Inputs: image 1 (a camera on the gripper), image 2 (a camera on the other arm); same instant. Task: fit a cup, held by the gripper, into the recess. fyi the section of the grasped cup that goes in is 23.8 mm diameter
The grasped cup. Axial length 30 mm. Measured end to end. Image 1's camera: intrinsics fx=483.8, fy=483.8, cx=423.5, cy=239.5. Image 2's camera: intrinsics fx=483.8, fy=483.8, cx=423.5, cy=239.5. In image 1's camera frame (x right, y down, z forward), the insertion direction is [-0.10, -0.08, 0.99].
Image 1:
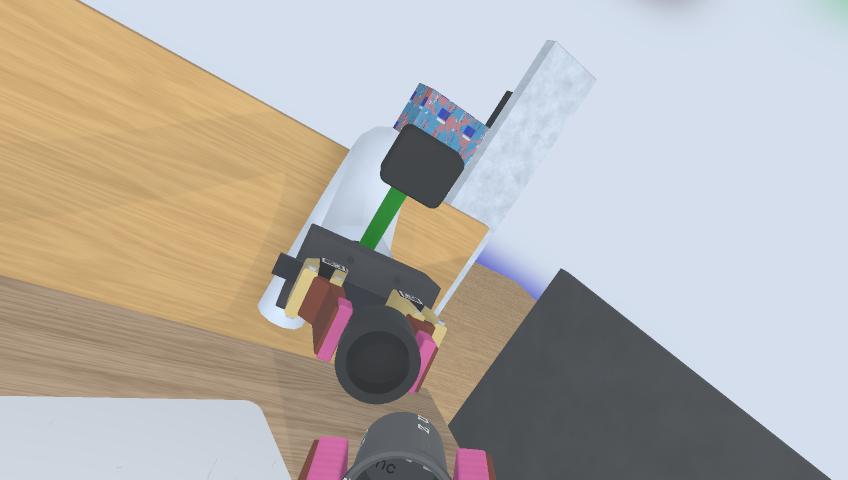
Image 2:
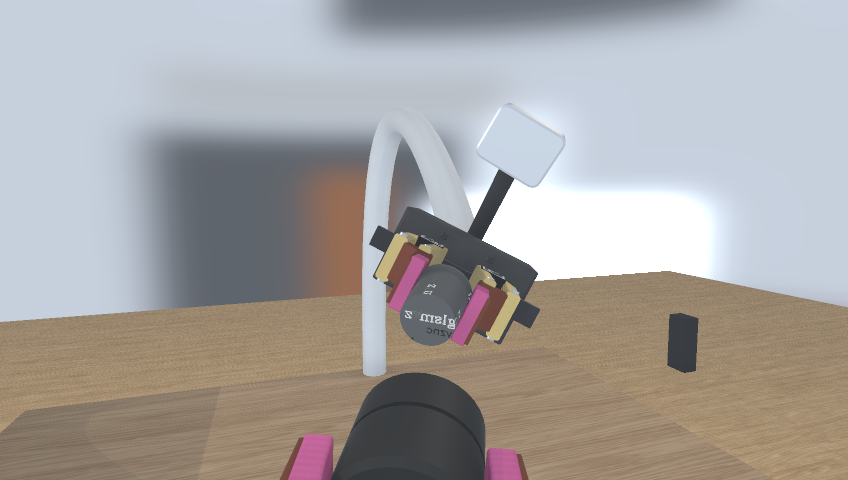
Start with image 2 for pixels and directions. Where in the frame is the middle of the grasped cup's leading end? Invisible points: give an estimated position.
(427, 320)
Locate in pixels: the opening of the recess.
(421, 428)
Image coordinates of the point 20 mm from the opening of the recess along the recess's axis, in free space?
(429, 387)
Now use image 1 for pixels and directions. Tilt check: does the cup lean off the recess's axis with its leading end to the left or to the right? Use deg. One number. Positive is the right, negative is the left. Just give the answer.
5.3
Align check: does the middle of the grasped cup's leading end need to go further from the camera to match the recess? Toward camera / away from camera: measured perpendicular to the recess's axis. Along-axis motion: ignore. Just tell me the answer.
no
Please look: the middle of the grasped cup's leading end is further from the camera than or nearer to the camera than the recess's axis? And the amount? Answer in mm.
further, 4.0 mm
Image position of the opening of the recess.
(378, 362)
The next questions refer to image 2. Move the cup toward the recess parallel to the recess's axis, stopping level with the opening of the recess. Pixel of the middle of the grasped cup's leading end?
(396, 427)
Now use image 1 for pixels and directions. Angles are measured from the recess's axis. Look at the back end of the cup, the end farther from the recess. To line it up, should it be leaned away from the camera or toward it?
Away
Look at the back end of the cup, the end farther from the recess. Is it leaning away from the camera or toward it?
Toward it
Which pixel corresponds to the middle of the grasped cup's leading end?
(402, 454)
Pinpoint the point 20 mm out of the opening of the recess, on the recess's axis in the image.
(378, 380)
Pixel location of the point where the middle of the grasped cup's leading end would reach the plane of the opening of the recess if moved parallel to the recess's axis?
(392, 370)
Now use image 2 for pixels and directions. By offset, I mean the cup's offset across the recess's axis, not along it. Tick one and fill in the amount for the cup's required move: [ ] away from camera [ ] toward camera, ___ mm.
Toward camera, 1.7 mm
